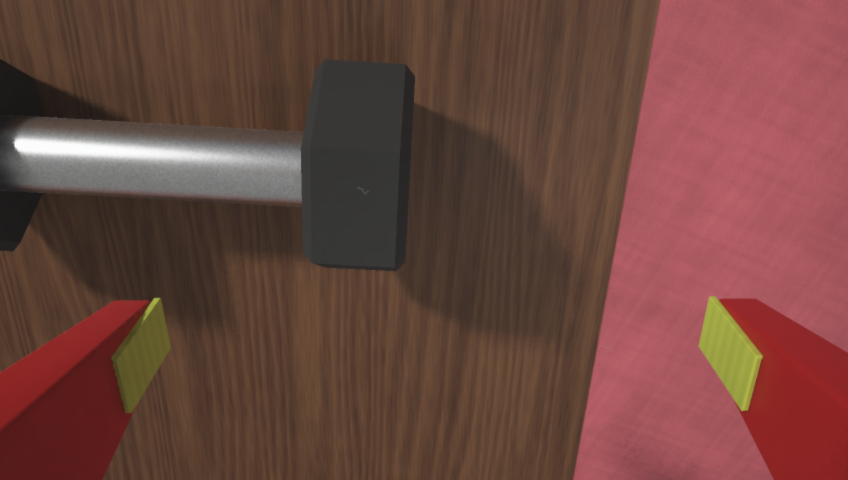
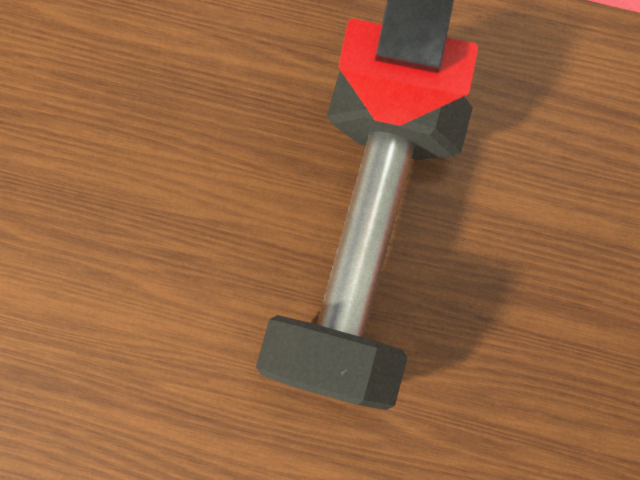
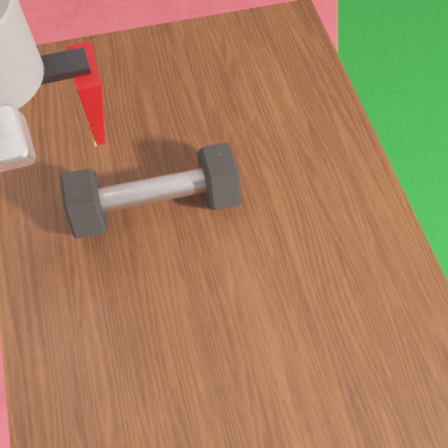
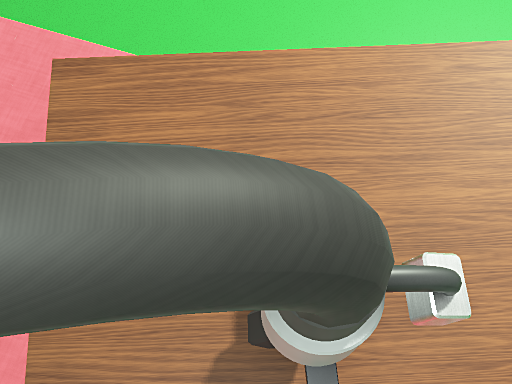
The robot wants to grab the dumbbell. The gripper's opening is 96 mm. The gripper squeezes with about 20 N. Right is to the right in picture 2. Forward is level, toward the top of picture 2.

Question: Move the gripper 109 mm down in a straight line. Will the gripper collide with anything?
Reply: Yes.
